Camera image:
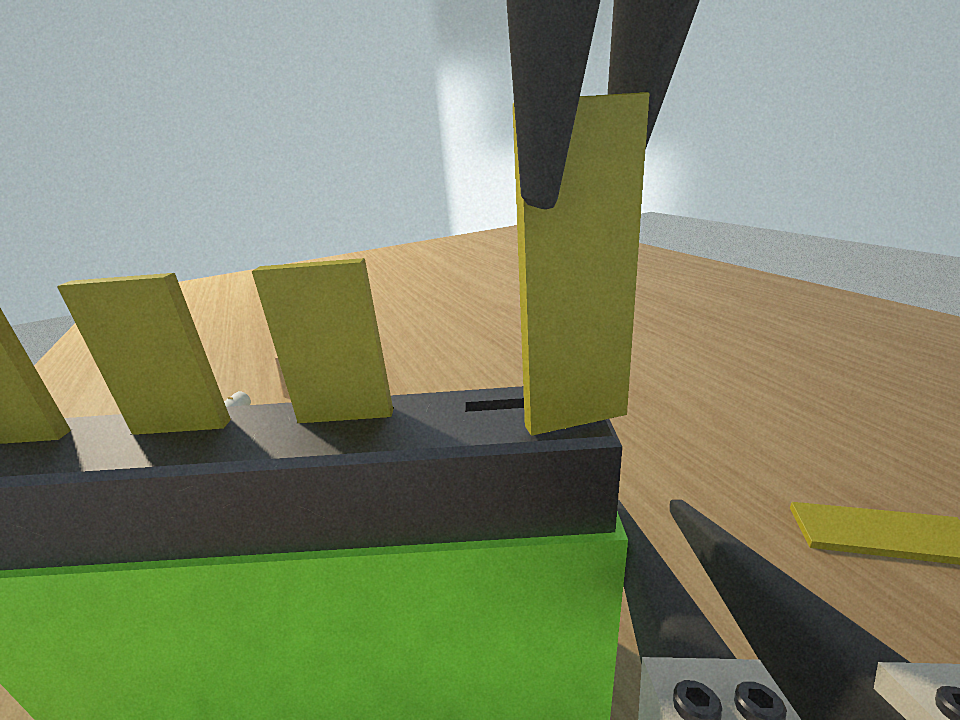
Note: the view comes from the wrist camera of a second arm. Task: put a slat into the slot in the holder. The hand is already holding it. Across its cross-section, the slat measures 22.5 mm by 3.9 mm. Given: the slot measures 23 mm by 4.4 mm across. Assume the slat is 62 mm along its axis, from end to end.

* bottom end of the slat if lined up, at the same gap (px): (512, 400)
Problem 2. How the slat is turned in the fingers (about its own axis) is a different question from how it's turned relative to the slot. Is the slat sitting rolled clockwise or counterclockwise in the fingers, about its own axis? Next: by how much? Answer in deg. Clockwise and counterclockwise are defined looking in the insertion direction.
clockwise, 27 deg
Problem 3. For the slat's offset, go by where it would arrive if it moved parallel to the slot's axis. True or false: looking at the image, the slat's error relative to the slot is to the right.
True
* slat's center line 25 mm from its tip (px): (578, 312)
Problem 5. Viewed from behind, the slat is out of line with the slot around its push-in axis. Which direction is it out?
Counterclockwise
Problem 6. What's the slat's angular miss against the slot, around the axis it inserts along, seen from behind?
14 degrees counterclockwise
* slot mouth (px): (512, 403)
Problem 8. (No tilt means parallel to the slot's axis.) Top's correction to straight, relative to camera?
2° toward the camera.
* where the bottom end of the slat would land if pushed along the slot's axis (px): (576, 424)
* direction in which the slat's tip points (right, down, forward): [0.07, 0.91, 0.41]
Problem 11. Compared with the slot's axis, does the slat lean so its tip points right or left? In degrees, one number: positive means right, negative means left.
0
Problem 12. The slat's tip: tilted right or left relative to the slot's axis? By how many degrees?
0 deg
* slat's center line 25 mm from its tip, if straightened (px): (578, 314)
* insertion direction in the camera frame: [0.07, 0.89, 0.45]
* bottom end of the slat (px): (576, 421)
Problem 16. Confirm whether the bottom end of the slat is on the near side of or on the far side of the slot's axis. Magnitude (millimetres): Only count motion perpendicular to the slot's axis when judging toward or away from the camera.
near side, 8.6 mm
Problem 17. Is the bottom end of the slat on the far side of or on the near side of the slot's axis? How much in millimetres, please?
near side, 8.6 mm
